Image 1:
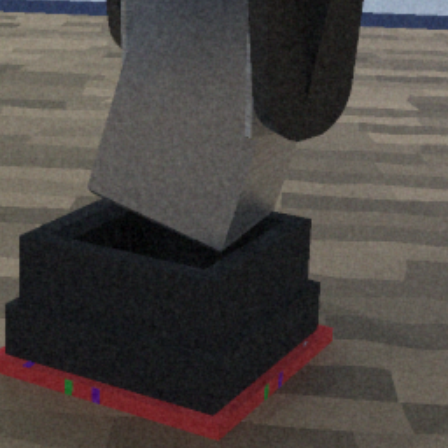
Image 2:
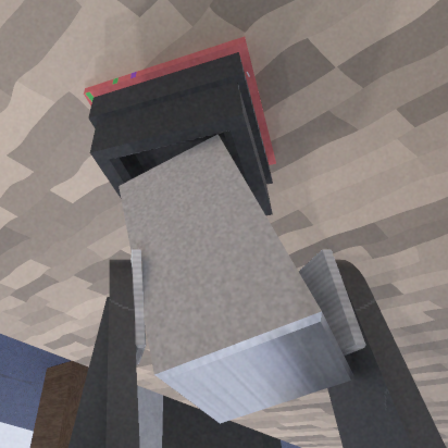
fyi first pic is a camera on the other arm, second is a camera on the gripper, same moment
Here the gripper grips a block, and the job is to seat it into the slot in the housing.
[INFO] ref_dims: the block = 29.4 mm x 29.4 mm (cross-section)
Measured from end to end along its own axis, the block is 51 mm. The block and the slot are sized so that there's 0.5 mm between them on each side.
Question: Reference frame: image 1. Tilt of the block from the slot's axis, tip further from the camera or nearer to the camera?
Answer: Further

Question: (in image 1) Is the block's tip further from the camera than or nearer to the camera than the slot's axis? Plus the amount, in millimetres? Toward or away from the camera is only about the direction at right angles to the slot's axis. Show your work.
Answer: Image 1: tip at x=182, y=203, slot at x=169, y=226
Image 2: tip at x=188, y=192, slot at x=185, y=185
Let g be the gap along the axis, d the offset away from image 1's camera, and s the offset to the right in image 1
s ≈ 2.3 mm
In image 1 it looks 4.7 mm out along the axis: 0.95 g + 0.32 d = 4.7
In image 2 it looks 0.8 mm across the axis (right is positive): -0.72 d + 0.69 s = 0.8
Solving: g = 4.6 mm, d = 1.1 mm
Answer: 1.1 mm further

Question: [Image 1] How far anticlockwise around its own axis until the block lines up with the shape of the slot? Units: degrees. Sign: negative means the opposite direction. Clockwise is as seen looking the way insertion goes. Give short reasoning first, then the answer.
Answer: Across its tip, its midline runs from x=123, y=176 to x=243, y=231
Matched to the slot, that would run from x=126, y=174 to x=240, y=233
So it's rolled about 6° anticlockwise
Answer: -6

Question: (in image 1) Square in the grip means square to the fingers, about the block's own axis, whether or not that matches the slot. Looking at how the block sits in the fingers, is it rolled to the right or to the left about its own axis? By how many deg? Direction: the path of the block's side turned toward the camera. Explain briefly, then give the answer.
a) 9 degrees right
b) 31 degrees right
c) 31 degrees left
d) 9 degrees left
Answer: Across its tip, its midline runs from x=123, y=176 to x=243, y=231
Square in the fingers, that would run from x=146, y=171 to x=221, y=237
So it's rolled about 31° to the right
Answer: b

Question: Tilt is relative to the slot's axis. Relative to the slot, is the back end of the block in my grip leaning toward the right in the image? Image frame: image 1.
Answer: Yes
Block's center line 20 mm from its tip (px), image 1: x=211, y=113
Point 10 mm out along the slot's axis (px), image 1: x=171, y=178
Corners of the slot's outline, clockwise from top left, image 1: x=63, y=232, x=144, y=195, x=271, y=221, x=200, y=264
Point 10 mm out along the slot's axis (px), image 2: x=185, y=212
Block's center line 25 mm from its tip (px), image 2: x=216, y=263
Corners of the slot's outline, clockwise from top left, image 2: x=118, y=162, x=224, y=137, x=248, y=206, x=155, y=221
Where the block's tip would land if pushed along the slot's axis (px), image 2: x=187, y=179
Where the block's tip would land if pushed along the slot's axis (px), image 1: x=181, y=225

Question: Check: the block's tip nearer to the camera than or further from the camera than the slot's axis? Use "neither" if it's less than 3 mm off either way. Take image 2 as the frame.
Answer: neither
